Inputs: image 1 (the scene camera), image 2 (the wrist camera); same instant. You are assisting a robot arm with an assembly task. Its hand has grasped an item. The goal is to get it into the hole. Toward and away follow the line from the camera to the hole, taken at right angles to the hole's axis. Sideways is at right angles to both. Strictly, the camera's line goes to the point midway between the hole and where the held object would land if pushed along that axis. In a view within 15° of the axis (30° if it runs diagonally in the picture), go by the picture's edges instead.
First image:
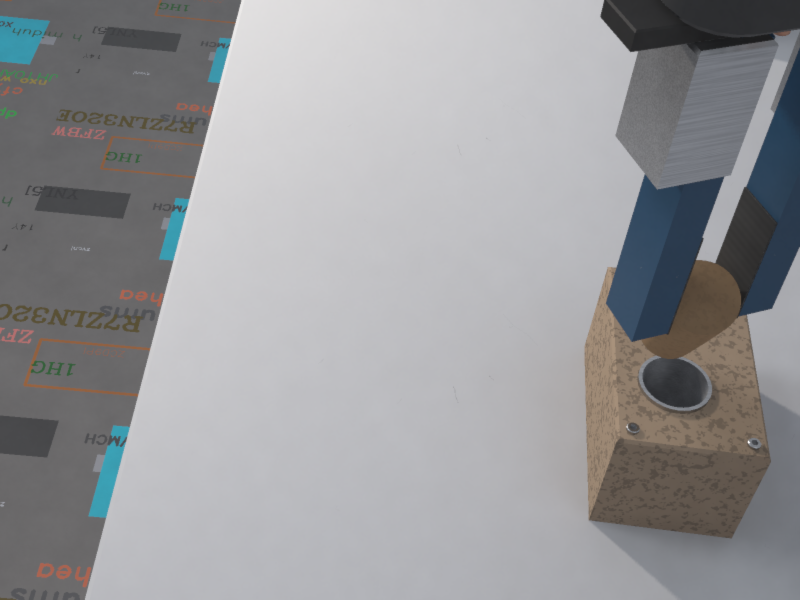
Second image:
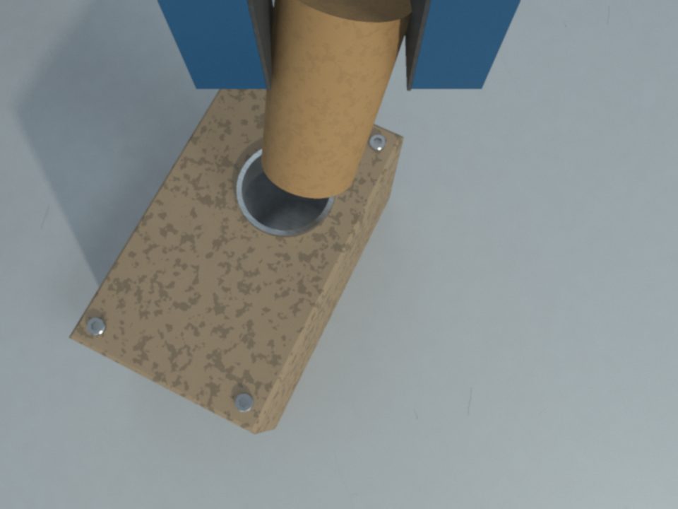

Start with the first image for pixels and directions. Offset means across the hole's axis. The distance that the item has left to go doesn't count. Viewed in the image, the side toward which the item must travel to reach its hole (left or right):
Right
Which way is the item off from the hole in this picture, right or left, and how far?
Left, 8.3 mm
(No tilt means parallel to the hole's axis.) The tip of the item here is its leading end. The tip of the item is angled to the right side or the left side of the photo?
It is angled to the left side.
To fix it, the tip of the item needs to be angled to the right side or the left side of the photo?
It needs to be angled to the right side.
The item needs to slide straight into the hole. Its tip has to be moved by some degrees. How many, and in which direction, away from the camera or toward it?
27 degrees, toward the camera.
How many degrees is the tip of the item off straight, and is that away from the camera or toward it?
27°, away from the camera
